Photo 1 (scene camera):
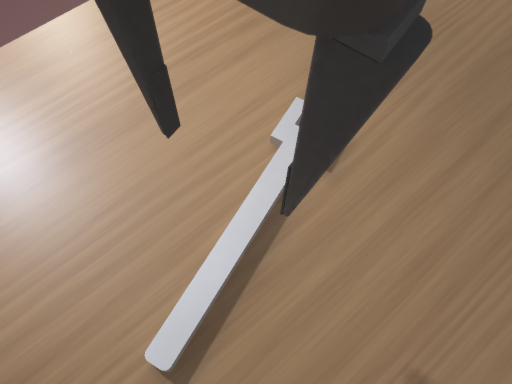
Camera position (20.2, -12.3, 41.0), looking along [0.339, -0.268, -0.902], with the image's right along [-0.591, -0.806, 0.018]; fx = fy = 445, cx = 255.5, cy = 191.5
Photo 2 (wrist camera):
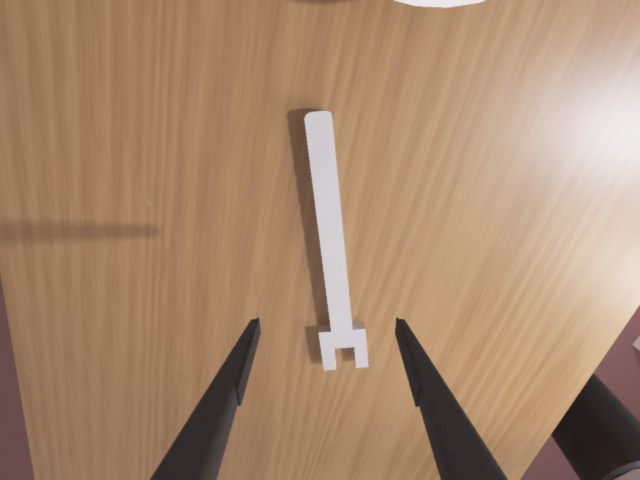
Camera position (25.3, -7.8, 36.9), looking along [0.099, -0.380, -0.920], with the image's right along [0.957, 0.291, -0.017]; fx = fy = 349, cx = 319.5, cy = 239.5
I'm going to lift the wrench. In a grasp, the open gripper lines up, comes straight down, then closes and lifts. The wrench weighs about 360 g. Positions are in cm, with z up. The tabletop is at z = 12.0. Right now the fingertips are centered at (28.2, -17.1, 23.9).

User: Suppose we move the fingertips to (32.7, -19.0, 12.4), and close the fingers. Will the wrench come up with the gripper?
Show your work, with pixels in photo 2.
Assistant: Open fingertips: (335, 267) and (413, 267)
Their height above the table: 0.4 cm
Way in: a finger hits the wrench at (335, 266).
Answer: No.

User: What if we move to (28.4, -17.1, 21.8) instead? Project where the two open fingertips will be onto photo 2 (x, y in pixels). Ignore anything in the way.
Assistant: (270, 300) and (390, 300)

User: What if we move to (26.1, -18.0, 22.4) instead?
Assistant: (218, 310) and (341, 310)
